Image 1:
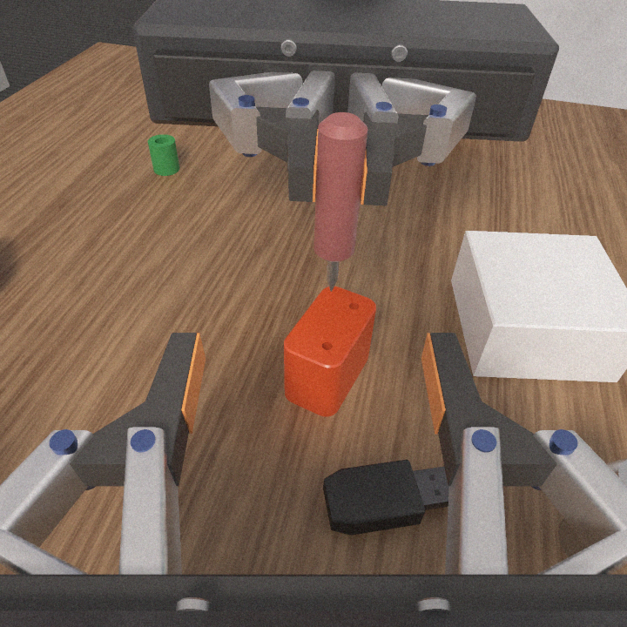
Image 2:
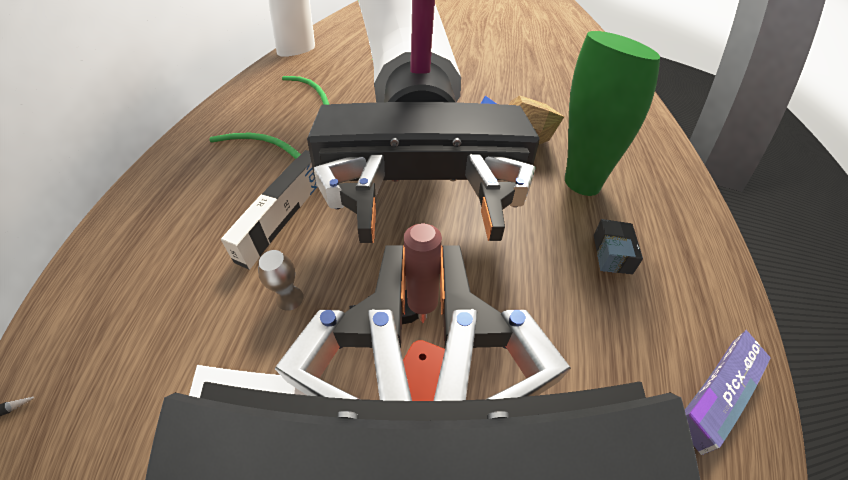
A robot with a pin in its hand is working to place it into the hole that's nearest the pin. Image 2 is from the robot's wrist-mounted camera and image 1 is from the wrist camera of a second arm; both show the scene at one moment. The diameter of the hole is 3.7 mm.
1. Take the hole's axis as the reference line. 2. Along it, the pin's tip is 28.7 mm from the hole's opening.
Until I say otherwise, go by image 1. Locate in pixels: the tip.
(331, 291)
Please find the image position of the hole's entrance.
(327, 346)
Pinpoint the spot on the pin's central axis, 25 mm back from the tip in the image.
(336, 223)
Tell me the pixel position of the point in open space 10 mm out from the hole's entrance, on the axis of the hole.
(328, 326)
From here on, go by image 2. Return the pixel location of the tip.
(422, 322)
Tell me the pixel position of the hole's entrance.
(422, 356)
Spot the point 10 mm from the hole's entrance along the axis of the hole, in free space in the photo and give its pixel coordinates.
(422, 348)
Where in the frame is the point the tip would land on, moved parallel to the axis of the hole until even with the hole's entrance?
(422, 351)
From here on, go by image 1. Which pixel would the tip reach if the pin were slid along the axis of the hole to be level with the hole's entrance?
(326, 352)
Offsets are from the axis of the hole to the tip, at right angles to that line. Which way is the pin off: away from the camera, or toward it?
toward
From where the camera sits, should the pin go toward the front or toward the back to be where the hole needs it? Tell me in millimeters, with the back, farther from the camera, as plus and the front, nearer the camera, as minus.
+3.0 mm
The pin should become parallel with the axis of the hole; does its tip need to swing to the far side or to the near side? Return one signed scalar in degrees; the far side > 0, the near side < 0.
-1
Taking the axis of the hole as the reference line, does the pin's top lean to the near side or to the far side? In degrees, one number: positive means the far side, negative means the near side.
-1
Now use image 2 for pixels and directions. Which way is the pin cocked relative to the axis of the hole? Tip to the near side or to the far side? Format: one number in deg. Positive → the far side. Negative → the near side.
-1
